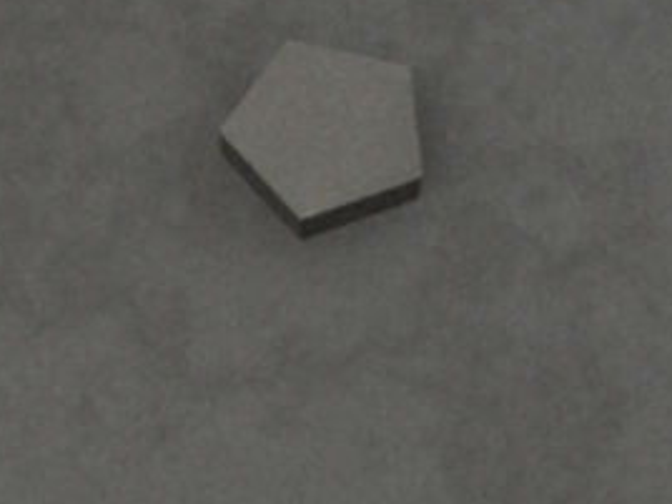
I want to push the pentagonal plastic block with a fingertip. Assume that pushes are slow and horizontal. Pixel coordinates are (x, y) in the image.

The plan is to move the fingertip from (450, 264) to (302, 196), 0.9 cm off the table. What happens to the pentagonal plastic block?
It slides, and turns clockwise by about 30° (seen from above).
